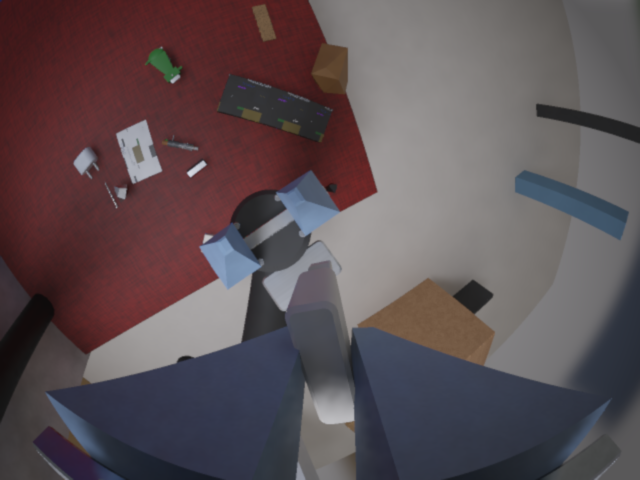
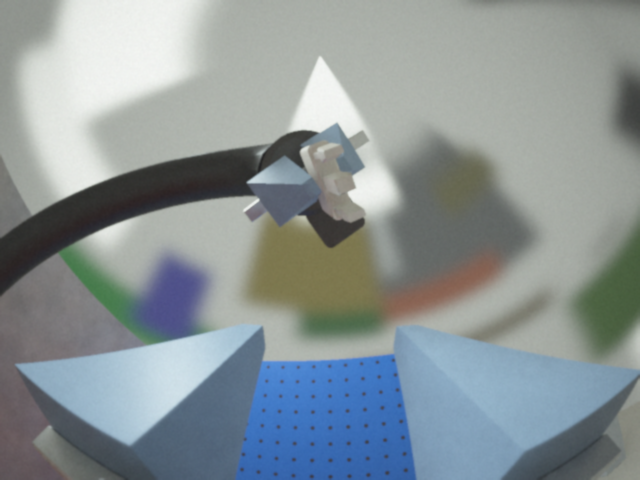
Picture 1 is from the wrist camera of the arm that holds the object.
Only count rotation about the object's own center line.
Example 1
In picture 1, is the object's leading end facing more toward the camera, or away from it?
Away

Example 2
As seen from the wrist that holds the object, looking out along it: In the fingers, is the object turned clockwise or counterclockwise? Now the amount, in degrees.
12.2° counterclockwise

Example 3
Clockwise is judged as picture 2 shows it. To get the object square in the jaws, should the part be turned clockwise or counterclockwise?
Counterclockwise

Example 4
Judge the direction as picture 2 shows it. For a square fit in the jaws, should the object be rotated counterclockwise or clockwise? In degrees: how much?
12.2° counterclockwise
